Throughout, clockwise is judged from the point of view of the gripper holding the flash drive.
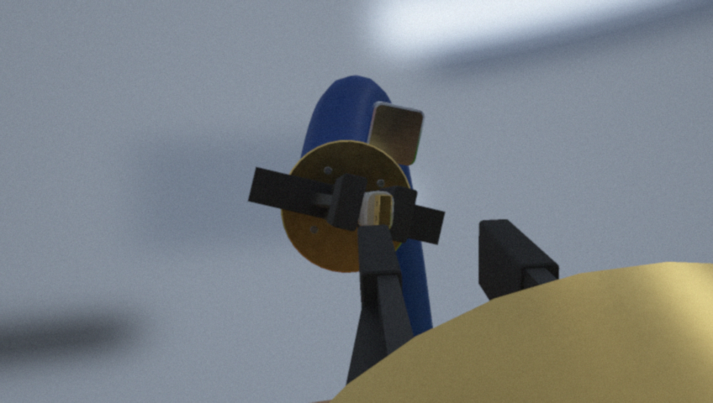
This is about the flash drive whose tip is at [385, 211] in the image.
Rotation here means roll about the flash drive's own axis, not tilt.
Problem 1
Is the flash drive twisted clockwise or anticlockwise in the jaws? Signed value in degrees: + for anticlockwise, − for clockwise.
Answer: -10

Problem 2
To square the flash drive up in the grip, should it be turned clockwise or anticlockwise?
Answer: anticlockwise
